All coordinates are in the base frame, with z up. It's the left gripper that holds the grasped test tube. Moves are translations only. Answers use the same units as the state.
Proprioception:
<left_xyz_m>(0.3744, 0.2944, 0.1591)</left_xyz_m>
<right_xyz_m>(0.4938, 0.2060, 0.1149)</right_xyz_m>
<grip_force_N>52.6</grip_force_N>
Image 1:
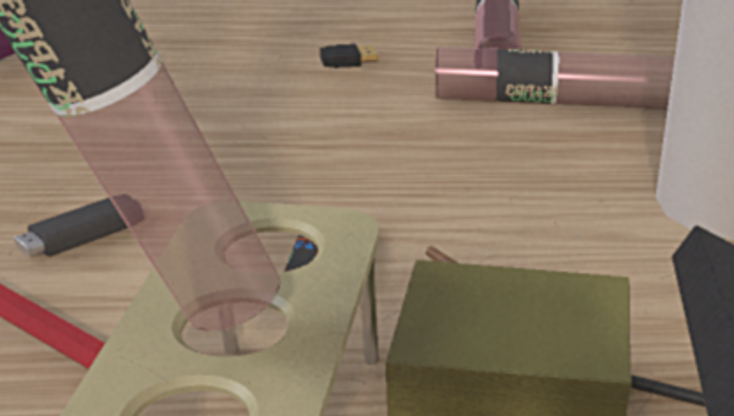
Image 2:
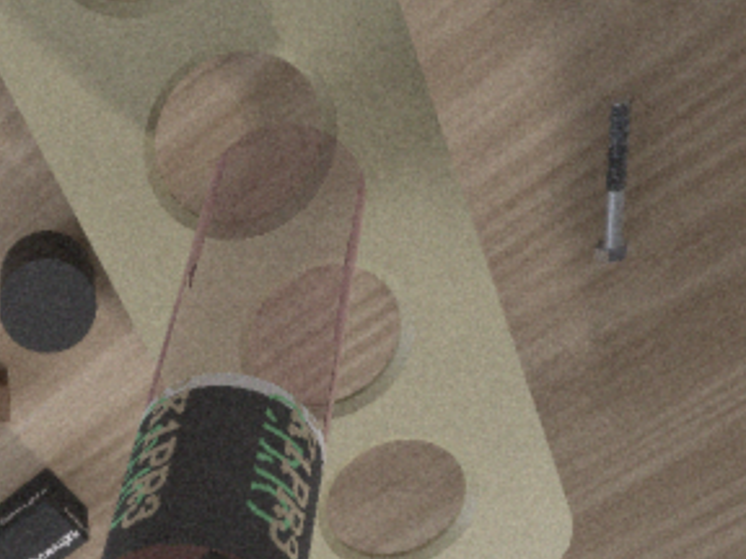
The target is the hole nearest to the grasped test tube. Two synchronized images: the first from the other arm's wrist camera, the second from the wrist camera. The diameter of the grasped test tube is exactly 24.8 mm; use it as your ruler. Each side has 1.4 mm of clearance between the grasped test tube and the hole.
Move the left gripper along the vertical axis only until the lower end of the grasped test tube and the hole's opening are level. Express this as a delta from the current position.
(0.0000, 0.0000, -0.0111)
